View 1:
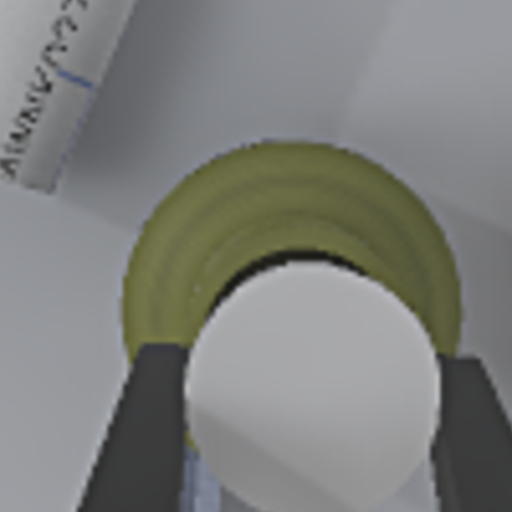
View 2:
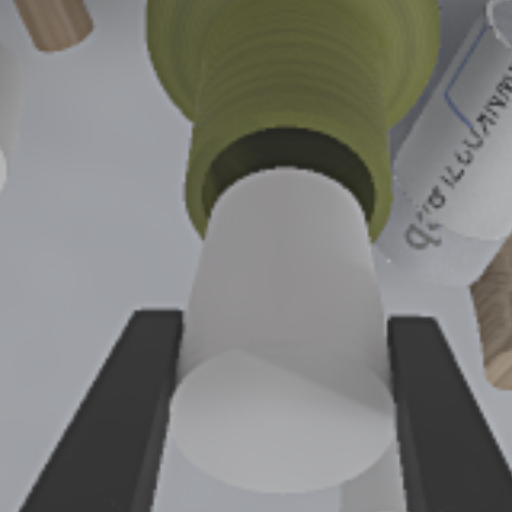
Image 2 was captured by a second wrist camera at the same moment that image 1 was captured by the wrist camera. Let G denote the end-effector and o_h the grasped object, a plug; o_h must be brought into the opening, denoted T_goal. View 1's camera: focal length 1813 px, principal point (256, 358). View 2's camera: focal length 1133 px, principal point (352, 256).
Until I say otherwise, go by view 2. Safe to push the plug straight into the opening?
Yes. It's lined up and straight, so guide it straight in.
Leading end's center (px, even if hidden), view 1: (303, 355)
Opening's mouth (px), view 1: (301, 347)
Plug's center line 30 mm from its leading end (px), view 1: (311, 388)
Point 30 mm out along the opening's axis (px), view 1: (309, 378)
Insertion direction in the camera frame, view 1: [-0.01, -0.12, 0.99]
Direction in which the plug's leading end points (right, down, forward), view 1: [0.00, -0.12, 0.99]
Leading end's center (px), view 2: (287, 231)
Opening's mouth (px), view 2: (288, 199)
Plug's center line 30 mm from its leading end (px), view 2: (283, 391)
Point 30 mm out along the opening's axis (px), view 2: (284, 346)
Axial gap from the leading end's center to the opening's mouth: 7.5 mm
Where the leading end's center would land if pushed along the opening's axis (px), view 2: (288, 198)
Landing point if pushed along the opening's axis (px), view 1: (301, 348)
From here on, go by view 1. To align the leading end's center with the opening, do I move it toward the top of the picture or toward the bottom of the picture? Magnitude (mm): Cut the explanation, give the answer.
Up, 0.1 mm
